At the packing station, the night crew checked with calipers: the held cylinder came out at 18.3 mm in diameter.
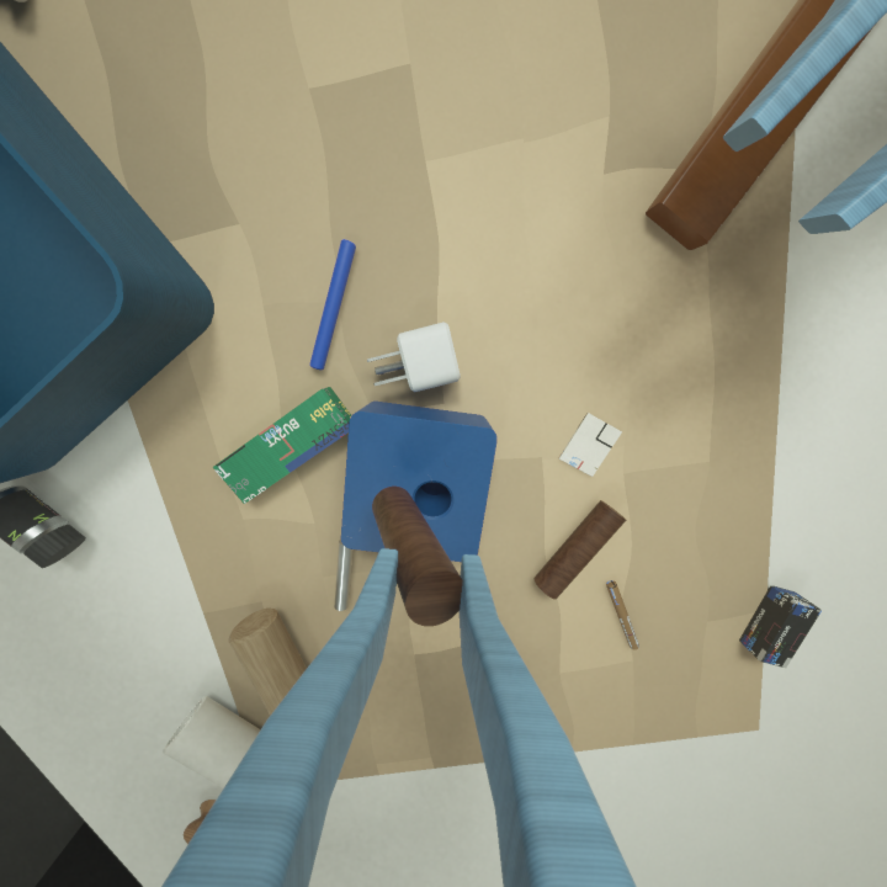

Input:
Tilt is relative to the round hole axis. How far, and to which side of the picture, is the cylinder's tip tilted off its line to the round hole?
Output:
19° to the left
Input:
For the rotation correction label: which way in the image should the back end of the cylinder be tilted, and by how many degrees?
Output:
Left, 19°
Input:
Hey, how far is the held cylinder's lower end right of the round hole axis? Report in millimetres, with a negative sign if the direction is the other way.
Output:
-18.5
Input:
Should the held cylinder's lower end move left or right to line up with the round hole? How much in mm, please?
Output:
right, 18.5 mm
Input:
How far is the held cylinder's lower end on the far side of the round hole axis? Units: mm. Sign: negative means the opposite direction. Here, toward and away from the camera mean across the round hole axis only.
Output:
-3.6
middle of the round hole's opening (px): (432, 500)
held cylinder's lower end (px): (392, 505)
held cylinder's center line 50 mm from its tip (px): (422, 567)
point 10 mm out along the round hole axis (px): (432, 508)
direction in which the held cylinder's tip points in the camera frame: [-0.32, -0.26, 0.91]
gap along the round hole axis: 22.9 mm
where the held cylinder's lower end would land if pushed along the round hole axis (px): (398, 487)
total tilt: 19 deg
